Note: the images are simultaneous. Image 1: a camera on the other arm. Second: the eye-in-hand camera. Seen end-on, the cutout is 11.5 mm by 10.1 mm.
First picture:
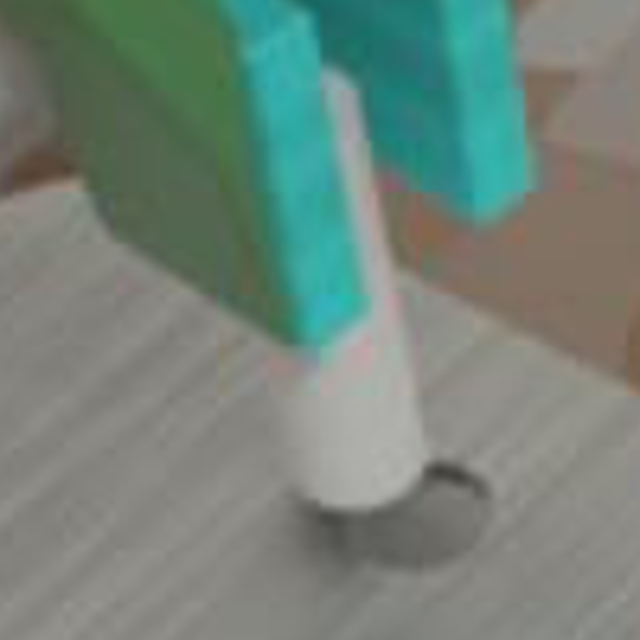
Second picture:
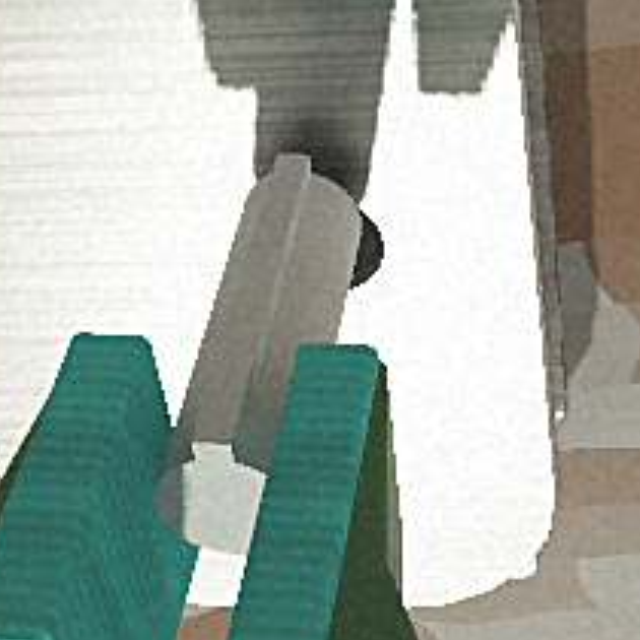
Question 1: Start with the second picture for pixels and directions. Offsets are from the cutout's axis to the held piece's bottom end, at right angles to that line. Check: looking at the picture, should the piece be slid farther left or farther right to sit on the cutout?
Farther right
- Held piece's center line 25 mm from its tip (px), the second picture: (239, 459)

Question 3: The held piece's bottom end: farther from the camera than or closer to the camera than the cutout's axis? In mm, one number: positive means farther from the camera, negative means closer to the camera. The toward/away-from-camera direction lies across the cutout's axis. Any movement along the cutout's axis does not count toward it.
-4.3
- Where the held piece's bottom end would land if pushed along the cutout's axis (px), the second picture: (308, 197)
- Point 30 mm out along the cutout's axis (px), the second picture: (252, 530)
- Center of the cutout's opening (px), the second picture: (322, 244)

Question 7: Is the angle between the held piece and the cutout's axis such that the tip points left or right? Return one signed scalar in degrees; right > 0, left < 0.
0.0
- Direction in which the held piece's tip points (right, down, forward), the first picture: [0.06, 0.56, 0.82]
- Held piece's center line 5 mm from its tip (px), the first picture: (345, 403)
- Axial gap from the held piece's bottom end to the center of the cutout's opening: 2.9 mm
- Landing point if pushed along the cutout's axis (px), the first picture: (363, 488)
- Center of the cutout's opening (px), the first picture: (419, 515)
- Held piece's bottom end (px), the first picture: (357, 458)
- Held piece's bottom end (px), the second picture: (302, 220)
